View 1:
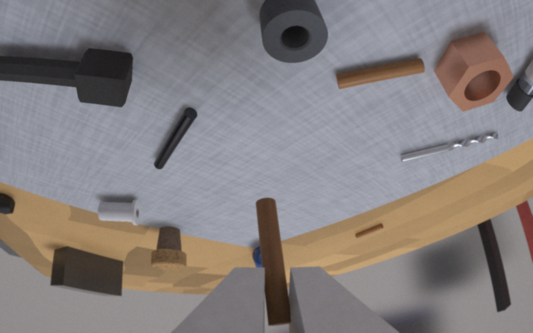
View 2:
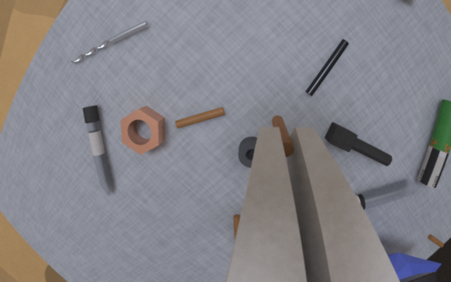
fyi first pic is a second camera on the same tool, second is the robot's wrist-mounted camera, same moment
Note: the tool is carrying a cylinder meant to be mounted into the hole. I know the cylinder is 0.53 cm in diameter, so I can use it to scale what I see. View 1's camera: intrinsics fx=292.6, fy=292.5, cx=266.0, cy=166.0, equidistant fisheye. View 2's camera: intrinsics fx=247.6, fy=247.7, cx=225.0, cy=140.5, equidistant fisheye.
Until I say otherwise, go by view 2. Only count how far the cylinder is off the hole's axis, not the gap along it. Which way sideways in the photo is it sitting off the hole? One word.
right

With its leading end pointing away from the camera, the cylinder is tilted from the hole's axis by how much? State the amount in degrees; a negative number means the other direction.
-5

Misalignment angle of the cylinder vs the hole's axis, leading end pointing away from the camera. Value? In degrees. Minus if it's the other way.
-5

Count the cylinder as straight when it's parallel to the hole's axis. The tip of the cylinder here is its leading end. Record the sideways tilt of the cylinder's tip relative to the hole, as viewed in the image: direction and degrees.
Right, 3°

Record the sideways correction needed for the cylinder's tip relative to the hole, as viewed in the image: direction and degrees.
Left, 3°

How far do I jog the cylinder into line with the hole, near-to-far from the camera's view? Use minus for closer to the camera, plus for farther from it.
+23.9 mm

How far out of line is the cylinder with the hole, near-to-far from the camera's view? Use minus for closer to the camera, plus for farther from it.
-23.9 mm
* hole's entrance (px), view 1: [295, 38]
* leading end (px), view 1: [265, 202]
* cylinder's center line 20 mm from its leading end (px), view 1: [274, 277]
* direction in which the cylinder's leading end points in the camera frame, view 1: [-0.10, -0.81, 0.58]
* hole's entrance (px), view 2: [252, 155]
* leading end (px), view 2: [277, 121]
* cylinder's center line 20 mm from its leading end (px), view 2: [282, 137]
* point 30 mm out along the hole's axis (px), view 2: [253, 175]
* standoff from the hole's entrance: 31.3 mm
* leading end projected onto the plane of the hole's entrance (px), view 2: [270, 109]
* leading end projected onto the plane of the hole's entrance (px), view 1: [258, 110]
